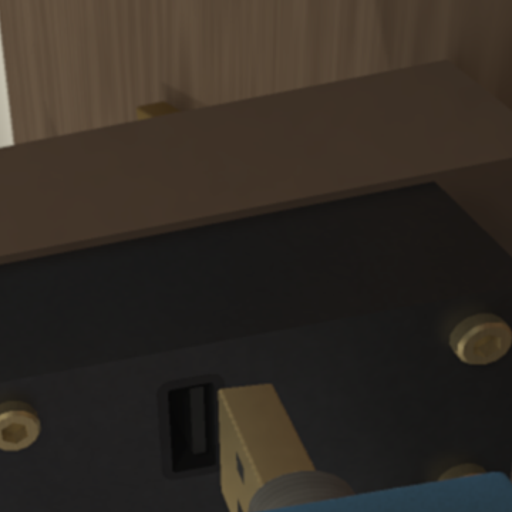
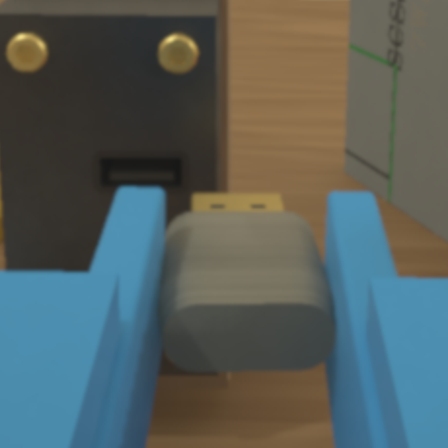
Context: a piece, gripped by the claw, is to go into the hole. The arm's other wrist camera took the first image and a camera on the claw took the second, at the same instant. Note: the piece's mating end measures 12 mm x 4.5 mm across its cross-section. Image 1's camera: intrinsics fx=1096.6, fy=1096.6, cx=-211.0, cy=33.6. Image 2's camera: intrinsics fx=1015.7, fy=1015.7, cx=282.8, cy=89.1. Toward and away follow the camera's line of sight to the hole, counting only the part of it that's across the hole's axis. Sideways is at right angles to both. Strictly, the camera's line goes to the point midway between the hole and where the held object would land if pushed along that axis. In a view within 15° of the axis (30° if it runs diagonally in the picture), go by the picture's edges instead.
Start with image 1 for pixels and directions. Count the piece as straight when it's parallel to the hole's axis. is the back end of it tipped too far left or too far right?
left

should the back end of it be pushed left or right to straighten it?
right

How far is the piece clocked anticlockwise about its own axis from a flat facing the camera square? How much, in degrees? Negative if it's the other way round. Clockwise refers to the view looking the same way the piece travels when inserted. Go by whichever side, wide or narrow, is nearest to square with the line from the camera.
-17

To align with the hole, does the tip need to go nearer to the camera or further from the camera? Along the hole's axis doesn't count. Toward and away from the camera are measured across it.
further

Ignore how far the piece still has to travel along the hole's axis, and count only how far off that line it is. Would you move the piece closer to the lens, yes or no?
No

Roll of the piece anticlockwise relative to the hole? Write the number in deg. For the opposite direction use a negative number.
-1

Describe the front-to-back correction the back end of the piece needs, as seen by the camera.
Leaning away from the camera

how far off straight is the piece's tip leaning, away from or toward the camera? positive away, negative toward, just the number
+4°

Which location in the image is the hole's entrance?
(192, 428)

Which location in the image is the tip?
(245, 437)

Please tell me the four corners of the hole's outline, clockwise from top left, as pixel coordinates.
(167, 389), (213, 381), (216, 464), (172, 472)

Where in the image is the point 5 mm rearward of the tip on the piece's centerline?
(265, 482)

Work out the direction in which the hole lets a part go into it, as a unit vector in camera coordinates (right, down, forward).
[-0.05, -0.45, 0.89]

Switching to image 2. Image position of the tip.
(236, 209)

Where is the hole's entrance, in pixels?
(141, 172)

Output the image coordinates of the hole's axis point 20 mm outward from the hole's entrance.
(124, 227)

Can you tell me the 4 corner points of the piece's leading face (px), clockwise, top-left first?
(192, 193), (280, 193), (279, 224), (191, 224)

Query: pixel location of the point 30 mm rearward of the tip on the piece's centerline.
(245, 297)

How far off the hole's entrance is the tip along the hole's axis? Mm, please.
14.4 mm

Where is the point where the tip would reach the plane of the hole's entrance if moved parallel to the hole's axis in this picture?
(238, 171)

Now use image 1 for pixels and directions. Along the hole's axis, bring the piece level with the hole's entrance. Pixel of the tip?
(184, 324)
